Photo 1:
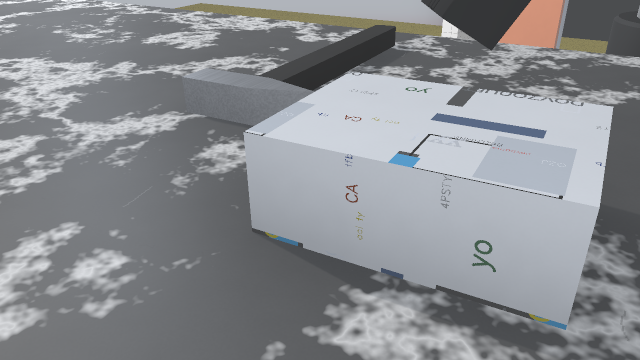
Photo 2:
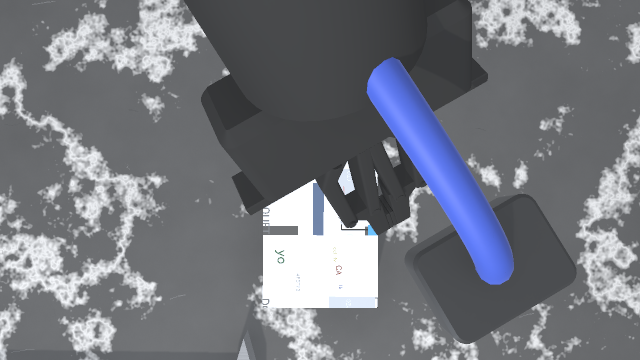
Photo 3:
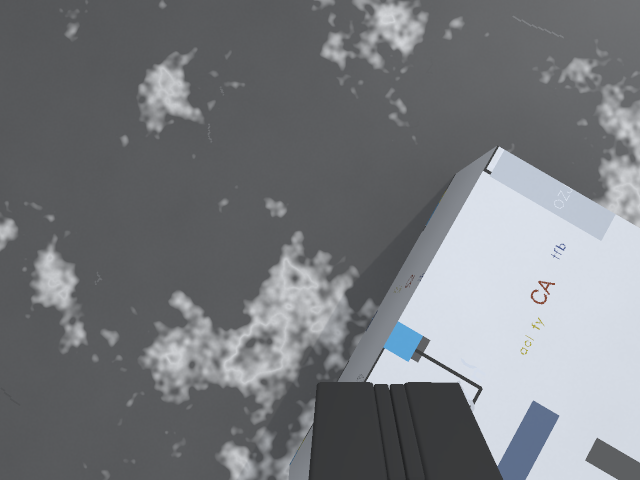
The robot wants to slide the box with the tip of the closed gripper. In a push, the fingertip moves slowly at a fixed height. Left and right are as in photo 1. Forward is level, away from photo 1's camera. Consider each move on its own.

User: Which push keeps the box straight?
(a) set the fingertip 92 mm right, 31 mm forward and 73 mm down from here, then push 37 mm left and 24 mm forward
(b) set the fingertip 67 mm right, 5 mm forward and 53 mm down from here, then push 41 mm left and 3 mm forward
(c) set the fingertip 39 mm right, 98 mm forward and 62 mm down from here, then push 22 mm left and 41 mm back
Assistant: (c)
